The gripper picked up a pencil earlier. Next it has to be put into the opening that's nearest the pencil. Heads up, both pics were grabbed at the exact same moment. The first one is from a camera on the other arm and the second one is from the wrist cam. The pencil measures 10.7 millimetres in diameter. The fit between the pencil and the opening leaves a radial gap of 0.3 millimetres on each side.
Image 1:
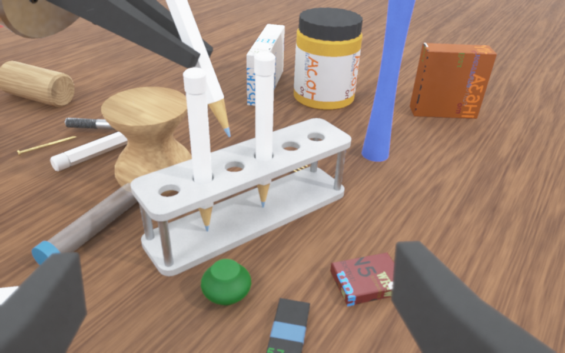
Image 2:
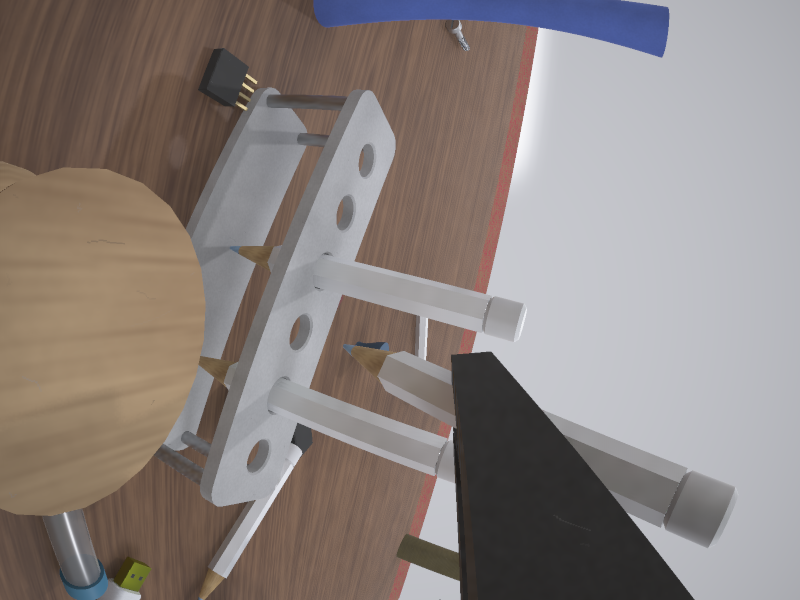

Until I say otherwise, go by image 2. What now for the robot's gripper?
Tilt the pencil's back end 6° up in the image and 26° away from the camera, pivoting on its leading end. Shift the pencil 4.6 mm away from the camera. Then push it straight in.
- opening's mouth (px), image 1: (234, 165)
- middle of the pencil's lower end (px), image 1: (229, 136)
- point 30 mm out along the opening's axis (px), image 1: (232, 119)
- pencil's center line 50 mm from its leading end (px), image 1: (195, 48)
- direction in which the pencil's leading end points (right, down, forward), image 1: [0.33, 0.90, 0.30]
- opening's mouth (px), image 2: (301, 333)
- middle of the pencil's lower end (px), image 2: (344, 345)
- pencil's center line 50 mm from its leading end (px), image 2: (487, 415)
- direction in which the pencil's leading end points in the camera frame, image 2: [-0.65, -0.22, 0.72]
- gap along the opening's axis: 16.9 mm
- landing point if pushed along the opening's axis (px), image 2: (294, 329)
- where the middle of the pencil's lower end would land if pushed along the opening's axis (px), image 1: (230, 162)
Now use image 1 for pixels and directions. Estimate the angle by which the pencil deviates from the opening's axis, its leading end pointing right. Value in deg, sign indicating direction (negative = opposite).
19
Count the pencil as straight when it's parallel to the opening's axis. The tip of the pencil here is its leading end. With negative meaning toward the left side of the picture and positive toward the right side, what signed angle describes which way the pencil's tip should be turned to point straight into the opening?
-19°
